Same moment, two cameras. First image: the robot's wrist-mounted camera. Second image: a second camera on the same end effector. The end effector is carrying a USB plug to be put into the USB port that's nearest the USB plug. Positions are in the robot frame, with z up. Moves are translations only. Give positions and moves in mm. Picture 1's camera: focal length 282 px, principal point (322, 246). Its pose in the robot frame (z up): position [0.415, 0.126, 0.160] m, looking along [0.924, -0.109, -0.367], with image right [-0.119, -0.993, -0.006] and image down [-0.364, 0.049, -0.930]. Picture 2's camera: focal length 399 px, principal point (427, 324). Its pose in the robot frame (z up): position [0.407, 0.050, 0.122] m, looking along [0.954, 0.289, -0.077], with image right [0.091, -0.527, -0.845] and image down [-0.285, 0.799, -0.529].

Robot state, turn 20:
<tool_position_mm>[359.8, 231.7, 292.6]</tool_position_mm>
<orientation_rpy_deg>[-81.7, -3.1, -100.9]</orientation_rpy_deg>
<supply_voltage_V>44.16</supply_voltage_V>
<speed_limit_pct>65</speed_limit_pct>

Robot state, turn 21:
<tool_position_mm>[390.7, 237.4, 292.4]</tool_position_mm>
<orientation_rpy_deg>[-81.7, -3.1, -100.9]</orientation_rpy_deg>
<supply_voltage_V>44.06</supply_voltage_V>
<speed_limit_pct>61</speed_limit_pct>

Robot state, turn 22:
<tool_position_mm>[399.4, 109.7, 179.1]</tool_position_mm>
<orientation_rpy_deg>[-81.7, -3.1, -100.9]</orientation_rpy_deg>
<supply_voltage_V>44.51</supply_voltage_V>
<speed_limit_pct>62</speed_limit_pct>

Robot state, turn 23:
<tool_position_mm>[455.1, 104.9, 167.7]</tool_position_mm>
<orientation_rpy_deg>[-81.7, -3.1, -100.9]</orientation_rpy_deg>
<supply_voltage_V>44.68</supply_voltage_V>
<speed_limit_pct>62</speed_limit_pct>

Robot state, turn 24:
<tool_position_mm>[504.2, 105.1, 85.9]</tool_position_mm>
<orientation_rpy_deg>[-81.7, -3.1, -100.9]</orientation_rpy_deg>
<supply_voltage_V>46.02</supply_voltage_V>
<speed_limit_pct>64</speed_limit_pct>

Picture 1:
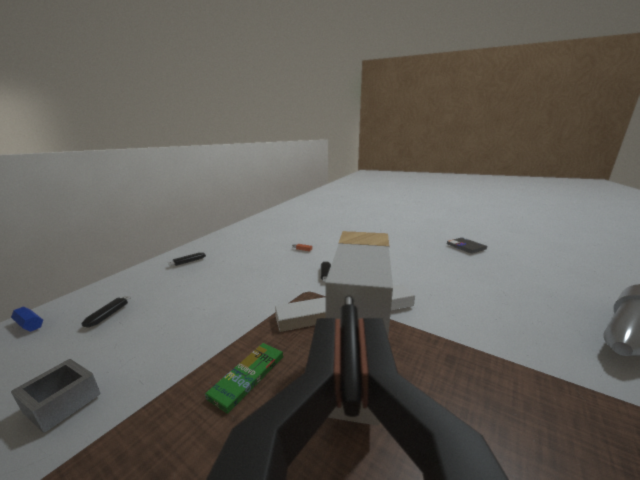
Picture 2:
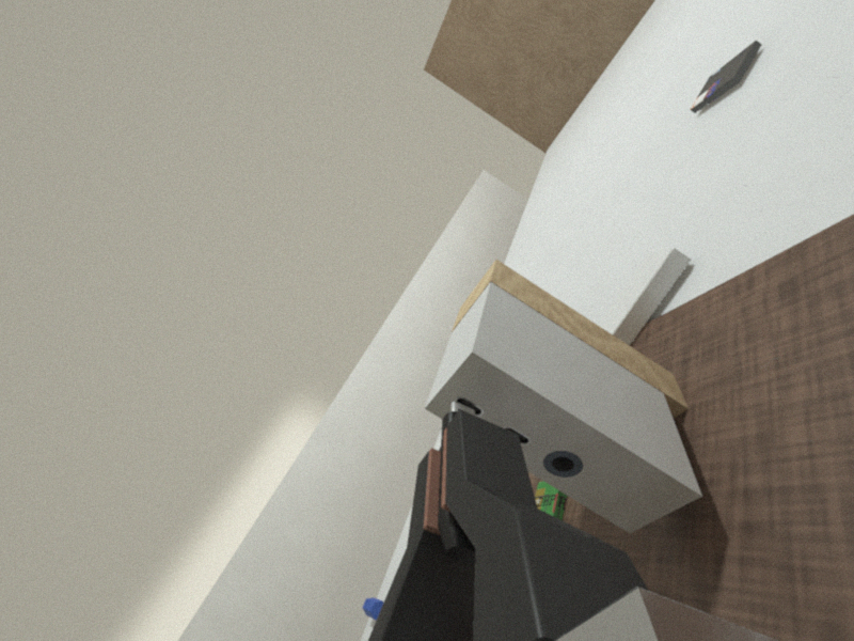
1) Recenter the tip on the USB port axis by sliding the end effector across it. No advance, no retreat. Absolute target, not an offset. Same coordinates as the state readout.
[504.2, 105.1, 84.0]
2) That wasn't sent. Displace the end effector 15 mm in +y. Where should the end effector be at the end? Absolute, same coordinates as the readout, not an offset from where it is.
[504.2, 120.1, 85.9]
